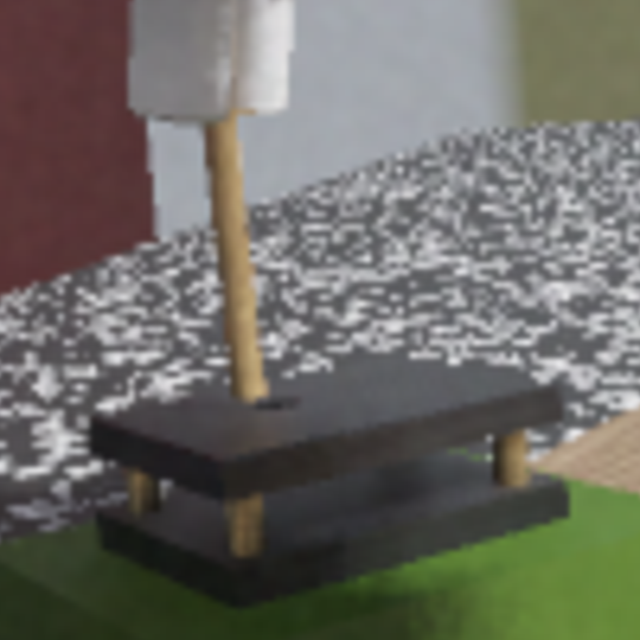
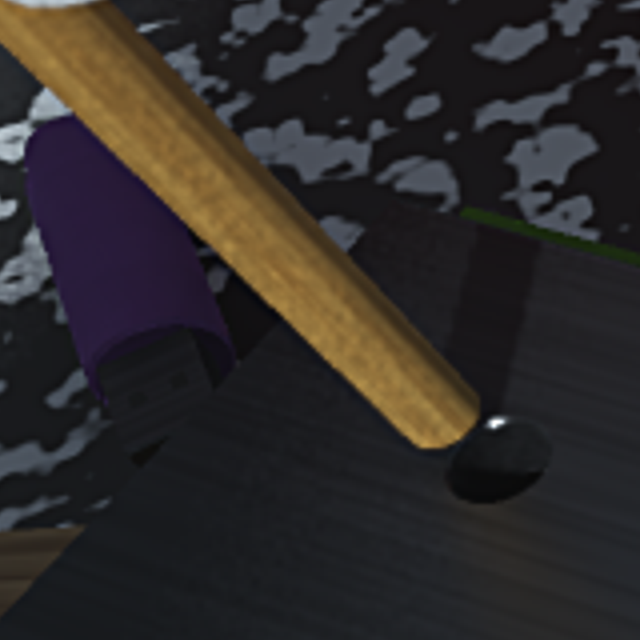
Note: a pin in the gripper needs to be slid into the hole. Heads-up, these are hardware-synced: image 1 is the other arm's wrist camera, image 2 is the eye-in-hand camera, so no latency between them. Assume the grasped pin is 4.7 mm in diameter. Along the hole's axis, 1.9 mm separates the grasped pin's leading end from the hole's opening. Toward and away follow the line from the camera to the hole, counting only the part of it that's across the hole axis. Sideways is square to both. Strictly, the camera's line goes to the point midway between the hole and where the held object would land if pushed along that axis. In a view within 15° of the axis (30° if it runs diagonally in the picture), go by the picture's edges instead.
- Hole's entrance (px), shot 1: (276, 403)
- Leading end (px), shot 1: (248, 394)
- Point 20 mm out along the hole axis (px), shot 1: (262, 262)
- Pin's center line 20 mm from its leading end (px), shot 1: (233, 255)
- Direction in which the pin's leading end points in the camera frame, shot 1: [0.09, 0.98, 0.20]
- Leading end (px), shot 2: (443, 416)
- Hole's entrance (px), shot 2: (499, 460)
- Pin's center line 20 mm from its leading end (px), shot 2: (243, 212)
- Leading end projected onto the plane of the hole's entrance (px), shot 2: (456, 434)
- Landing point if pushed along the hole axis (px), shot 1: (249, 408)
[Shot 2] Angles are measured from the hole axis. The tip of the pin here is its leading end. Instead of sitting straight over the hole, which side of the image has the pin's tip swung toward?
Right
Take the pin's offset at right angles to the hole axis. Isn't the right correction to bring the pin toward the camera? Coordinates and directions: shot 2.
Yes
